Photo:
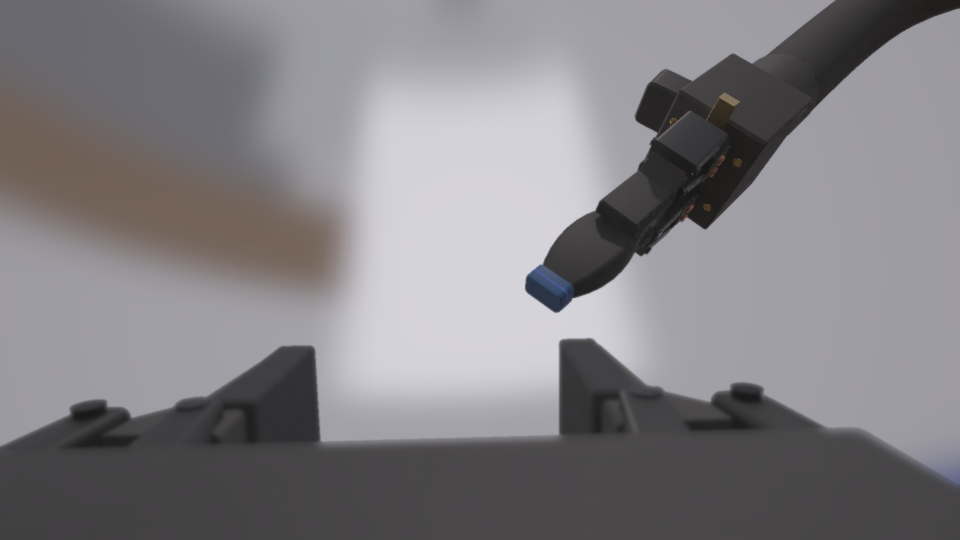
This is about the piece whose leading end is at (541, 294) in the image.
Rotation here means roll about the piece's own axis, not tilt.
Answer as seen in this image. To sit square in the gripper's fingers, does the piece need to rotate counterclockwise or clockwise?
clockwise

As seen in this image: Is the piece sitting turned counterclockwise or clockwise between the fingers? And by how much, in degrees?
counterclockwise, 9°

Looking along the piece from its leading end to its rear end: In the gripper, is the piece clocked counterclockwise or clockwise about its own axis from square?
counterclockwise
